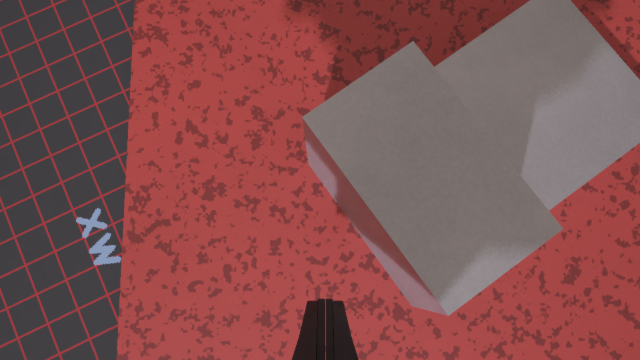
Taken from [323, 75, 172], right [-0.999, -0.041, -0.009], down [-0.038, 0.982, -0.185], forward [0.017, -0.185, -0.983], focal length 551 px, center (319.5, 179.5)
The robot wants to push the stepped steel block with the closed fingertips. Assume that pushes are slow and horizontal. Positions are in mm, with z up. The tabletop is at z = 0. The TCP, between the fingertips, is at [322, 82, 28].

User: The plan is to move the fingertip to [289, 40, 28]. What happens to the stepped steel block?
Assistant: It slides along with almost no turn.

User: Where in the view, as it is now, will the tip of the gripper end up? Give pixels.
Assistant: [457, 157]

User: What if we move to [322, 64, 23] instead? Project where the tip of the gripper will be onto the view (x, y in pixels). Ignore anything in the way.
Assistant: [327, 242]

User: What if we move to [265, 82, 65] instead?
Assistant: [634, 334]
